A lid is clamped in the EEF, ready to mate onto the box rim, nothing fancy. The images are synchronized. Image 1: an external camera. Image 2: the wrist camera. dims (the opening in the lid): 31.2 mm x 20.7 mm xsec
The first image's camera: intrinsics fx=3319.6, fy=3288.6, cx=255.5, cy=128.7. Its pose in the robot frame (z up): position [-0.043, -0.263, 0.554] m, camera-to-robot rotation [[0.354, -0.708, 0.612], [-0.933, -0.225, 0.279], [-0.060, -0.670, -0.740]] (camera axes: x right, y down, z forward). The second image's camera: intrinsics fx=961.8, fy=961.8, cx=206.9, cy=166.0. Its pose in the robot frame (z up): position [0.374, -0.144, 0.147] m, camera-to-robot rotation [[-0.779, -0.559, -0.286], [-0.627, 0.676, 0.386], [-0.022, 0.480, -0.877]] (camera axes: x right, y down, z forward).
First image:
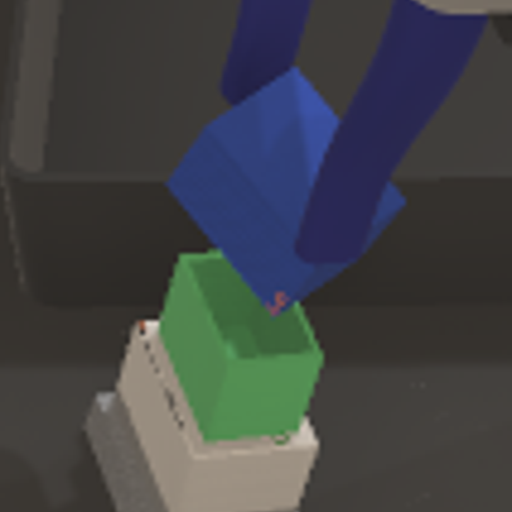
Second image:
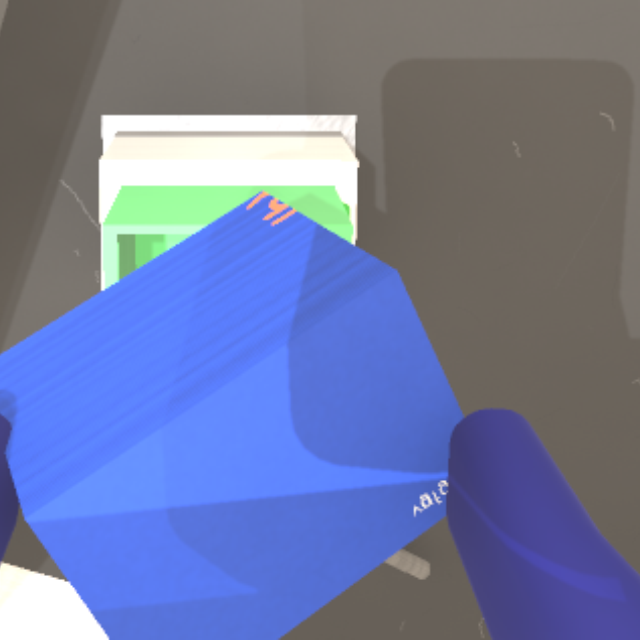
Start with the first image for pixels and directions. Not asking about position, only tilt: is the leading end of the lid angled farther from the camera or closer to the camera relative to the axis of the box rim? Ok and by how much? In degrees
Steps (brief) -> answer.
Leading end at (262, 222)
20 mm back along its center line: (294, 179)
If it were straight, that would be at (285, 148)
The difference has a component of 22.1 px closer to the camera
At about 3.49 px/mm, that's 22.1 / 3.49 = 6.3 mm
Its back end leans asin(6.3 / 20) = 18° that way, so its leading end points farther from the camera
Final answer: farther, 18°

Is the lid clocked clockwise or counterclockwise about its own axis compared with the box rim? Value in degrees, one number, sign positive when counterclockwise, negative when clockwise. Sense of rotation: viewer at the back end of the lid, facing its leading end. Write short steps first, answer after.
Across its leading end, its midline runs from (208, 156) to (316, 288)
Matched to the box rim, that would run from (243, 144) to (282, 301)
So it's rolled about 27° counterclockwise
Final answer: 27

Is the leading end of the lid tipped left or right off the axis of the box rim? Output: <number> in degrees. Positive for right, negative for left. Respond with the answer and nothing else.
-10

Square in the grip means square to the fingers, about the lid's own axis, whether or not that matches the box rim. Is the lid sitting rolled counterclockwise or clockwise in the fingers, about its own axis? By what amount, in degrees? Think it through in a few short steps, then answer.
Across its leading end, its midline runs from (208, 156) to (316, 288)
Square in the fingers, that would run from (242, 144) to (282, 301)
So it's rolled about 27° counterclockwise
Final answer: counterclockwise, 27°

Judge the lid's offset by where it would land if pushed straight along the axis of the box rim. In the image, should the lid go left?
No

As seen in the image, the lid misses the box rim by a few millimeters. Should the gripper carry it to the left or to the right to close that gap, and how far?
To the right, 2.8 mm

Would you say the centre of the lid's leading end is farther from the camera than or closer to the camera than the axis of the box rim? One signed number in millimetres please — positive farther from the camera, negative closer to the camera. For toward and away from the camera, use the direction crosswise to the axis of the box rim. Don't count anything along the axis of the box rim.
4.6

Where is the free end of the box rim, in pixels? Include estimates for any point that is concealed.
(251, 305)

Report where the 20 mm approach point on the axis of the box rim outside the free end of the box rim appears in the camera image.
(273, 234)

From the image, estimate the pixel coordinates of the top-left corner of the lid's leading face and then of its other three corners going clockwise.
(165, 185), (251, 127), (359, 258), (273, 318)

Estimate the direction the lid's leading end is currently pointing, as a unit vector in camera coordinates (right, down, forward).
[-0.30, 0.42, 0.85]

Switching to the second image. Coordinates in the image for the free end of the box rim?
(227, 303)

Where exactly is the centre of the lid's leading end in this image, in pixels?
(175, 361)

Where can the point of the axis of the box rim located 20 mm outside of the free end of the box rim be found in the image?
(226, 369)

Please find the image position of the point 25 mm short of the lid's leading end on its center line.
(268, 482)

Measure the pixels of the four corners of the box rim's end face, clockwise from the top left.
(102, 224), (353, 225), (348, 379), (106, 377)

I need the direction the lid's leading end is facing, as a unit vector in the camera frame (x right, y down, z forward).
[-0.34, -0.21, 0.92]

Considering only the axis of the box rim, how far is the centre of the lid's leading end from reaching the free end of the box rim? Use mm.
18.1 mm

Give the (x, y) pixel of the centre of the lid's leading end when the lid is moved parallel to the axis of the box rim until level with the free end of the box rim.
(183, 302)

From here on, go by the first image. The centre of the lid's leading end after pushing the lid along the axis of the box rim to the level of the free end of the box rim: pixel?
(242, 286)

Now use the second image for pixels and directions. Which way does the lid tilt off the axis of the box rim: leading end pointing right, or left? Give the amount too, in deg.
left, 21°

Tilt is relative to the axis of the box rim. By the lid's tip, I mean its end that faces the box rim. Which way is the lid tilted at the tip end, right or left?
Left
